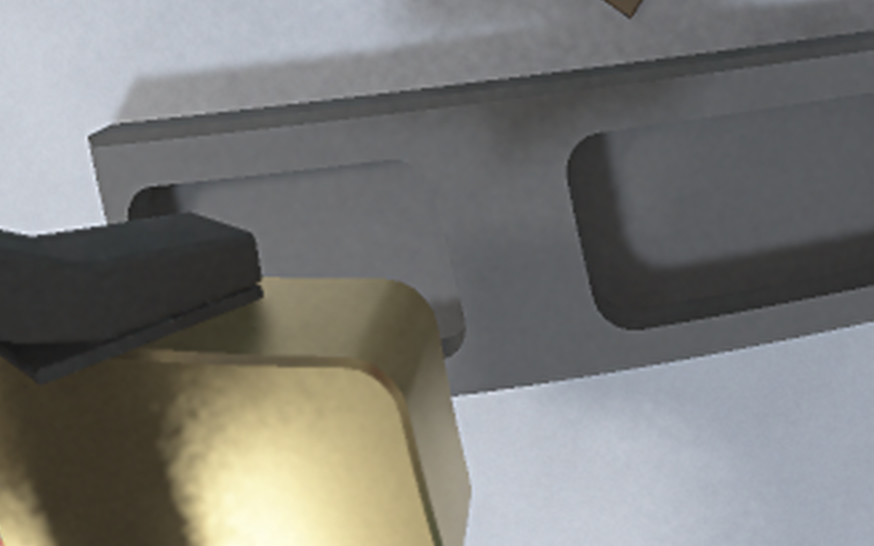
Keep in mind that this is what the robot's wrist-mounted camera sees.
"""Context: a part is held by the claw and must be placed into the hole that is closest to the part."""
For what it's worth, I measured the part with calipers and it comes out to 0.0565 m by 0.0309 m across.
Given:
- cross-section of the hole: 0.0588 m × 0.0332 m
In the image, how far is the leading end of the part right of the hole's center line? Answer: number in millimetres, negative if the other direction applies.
8.3
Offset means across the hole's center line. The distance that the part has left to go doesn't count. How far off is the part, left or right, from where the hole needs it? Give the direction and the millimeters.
8.3 mm right
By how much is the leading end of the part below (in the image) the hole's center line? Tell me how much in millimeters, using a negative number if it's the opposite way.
-1.8
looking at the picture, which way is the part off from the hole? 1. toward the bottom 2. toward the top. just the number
2
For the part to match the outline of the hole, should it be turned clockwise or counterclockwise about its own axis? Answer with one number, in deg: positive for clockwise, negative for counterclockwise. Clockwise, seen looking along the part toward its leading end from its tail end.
-6
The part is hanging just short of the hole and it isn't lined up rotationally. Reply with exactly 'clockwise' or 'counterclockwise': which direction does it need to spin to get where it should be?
counterclockwise
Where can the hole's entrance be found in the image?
(289,277)
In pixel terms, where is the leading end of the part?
(241,401)
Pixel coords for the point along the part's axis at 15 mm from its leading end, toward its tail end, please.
(205,459)
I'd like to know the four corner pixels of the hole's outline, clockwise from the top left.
(119,189), (426,155), (475,355), (175,388)
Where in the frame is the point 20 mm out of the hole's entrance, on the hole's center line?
(255,322)
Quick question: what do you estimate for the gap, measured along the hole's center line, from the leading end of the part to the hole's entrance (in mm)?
51.0
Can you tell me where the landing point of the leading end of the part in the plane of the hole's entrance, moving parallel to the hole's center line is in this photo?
(331,266)
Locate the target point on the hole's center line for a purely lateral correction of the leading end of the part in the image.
(188,414)
